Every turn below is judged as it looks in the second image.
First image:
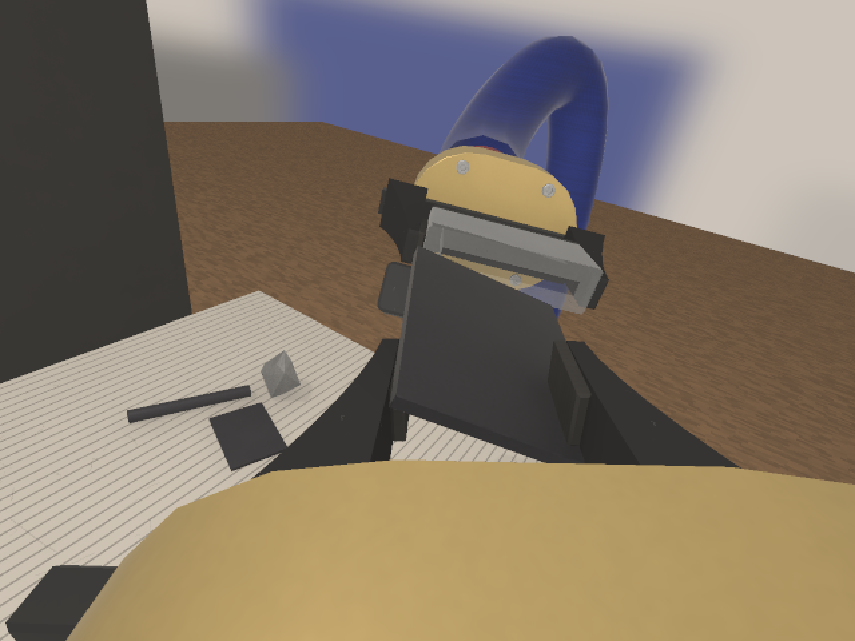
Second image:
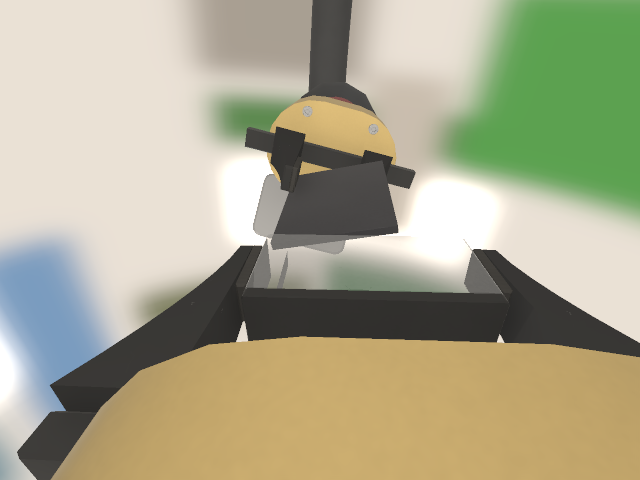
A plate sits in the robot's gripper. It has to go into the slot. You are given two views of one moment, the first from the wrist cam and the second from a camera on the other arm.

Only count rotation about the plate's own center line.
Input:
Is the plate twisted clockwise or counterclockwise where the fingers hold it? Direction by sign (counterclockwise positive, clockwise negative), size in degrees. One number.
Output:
25.5
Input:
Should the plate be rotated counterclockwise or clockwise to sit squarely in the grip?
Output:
Clockwise
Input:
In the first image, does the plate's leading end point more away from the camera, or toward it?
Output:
Away
